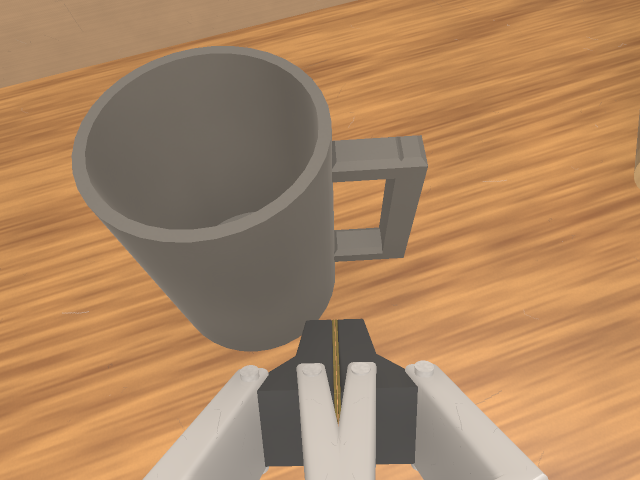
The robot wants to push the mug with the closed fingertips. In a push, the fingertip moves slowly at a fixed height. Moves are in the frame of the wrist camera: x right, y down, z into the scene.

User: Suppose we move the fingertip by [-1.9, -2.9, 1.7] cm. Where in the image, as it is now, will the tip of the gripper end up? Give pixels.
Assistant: [280, 258]

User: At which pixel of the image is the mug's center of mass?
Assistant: [257, 227]

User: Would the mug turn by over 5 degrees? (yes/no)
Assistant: no

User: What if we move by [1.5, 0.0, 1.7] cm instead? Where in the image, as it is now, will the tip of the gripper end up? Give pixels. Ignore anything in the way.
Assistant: [377, 340]

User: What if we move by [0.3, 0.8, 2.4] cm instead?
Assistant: [340, 357]
